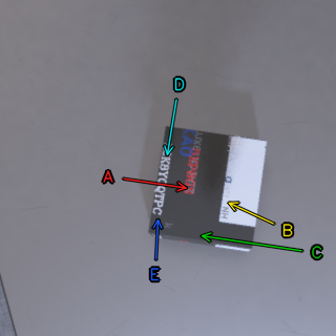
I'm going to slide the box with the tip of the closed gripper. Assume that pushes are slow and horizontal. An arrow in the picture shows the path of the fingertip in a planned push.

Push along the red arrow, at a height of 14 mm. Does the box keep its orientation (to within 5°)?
Yes.
